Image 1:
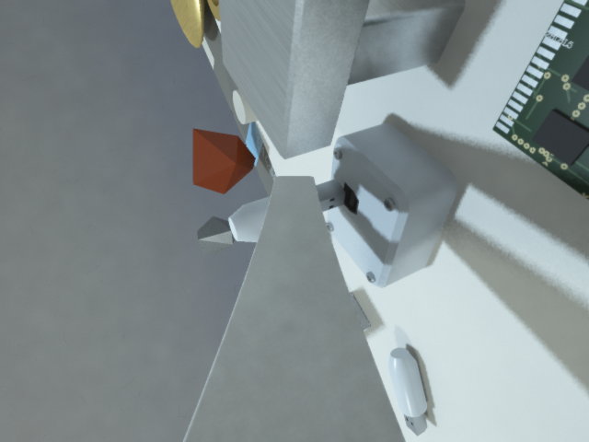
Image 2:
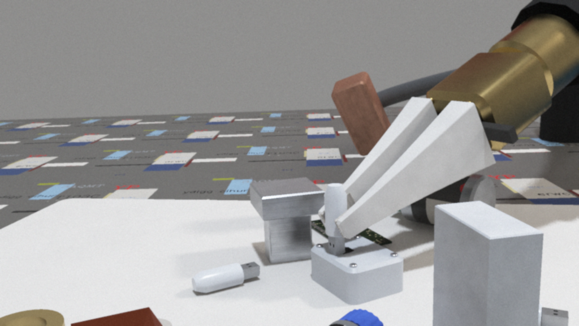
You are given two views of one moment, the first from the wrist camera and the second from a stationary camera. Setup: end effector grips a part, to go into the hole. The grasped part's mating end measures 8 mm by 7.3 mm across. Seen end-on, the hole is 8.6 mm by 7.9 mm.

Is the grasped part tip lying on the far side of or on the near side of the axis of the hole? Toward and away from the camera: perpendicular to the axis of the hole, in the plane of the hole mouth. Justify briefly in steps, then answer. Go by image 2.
Image 2: tip at [337, 252], hole at [345, 250]
Image 1: tip at [339, 192], hole at [350, 200]
Let g be the gap along the axis, d the offset away from image 2's camera, and s the offset to the right in image 2
s ≈ -4.6 mm
In image 2 it looks -1.5 mm out along the axis: 0.93 g + 0.36 d = -1.5
In image 1 it looks 2.7 mm out along the axis: 0.88 g - 0.47 d - 0.06 s = 2.7
Solving: g = 0.2 mm, d = -4.7 mm
Answer: Near side
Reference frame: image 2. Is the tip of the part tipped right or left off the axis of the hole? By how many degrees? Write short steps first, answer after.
Tip at [337, 252]
30 mm back along its center line: [335, 204]
If it were straight, that would be at [336, 204]
The difference has a component of 0.7 px left
At about 1.71 px/mm, that's 0.7 / 1.71 = 0.4 mm
Its back end leans asin(0.4 / 30) = 1° that way, so its tip points right
Answer: 1° right
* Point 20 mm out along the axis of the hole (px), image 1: [301, 218]
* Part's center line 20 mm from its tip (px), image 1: [291, 209]
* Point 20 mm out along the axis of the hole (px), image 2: [344, 218]
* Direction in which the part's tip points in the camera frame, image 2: [0.05, 0.98, 0.19]
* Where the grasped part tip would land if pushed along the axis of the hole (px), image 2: [337, 253]
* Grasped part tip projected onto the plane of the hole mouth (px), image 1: [340, 192]
